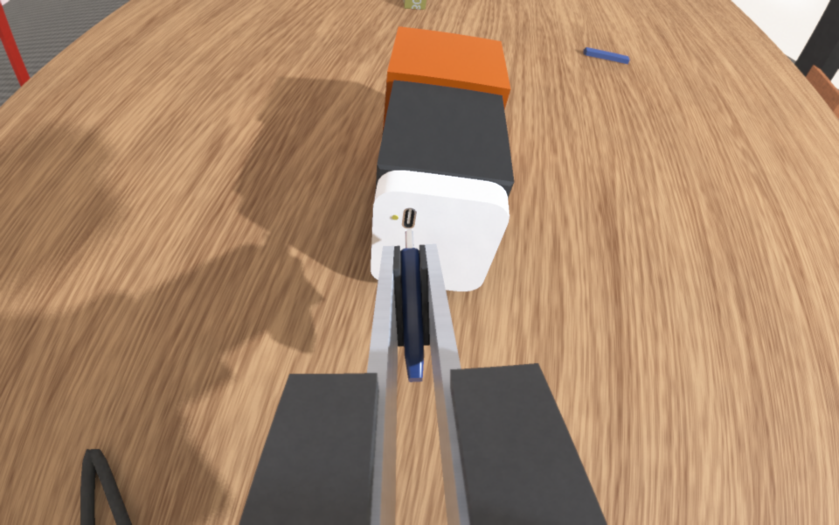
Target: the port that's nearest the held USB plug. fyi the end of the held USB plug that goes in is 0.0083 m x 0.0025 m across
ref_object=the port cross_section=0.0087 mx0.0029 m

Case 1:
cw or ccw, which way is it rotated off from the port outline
ccw
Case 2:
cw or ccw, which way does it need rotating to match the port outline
cw
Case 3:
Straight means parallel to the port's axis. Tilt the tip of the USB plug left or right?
Right
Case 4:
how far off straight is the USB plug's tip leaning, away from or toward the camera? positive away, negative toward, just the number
-14°
